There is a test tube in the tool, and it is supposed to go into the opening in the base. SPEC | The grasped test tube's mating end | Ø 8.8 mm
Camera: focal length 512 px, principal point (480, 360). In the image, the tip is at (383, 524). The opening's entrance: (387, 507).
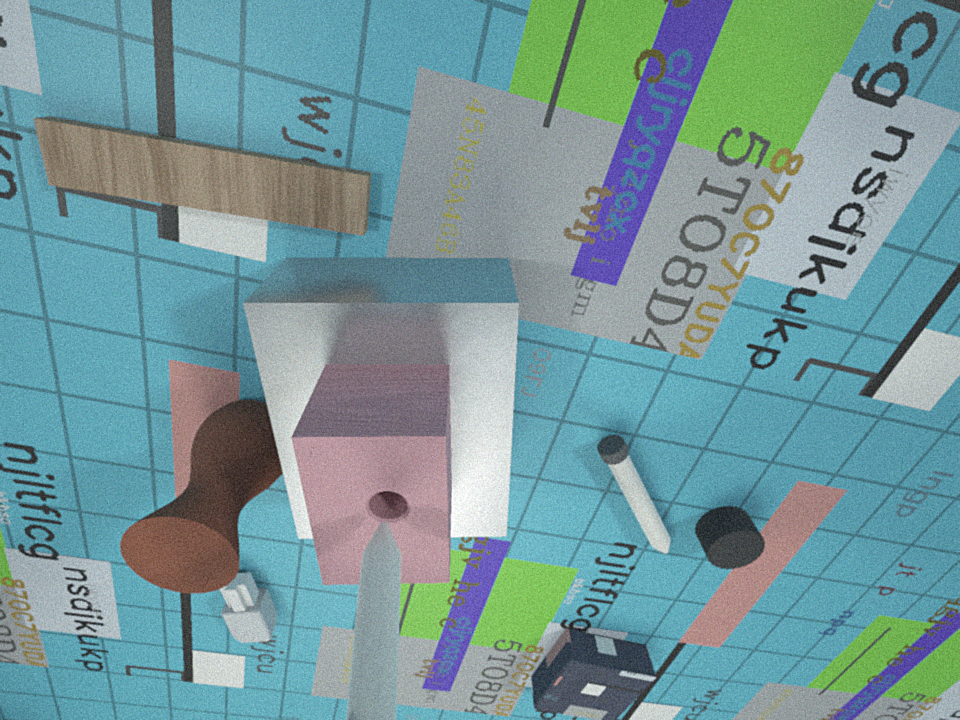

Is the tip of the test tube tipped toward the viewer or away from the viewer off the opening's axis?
Toward
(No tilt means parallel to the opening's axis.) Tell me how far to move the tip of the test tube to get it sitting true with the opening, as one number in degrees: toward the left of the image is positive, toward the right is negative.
-6°
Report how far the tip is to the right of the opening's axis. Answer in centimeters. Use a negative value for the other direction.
-0.03
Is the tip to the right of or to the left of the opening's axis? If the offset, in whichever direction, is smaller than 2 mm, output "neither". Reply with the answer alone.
neither
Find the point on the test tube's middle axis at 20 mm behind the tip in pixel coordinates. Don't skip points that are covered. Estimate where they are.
(378, 612)
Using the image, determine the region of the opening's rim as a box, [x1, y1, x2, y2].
[368, 493, 407, 521]
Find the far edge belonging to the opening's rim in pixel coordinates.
(385, 521)
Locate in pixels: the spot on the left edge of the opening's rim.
(368, 504)
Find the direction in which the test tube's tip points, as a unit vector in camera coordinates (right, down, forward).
[-0.08, -0.67, 0.74]
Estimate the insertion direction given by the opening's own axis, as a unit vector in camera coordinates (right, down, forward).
[-0.03, -0.50, 0.87]
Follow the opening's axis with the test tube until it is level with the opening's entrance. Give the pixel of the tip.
(386, 507)
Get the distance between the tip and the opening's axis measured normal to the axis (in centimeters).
0.03
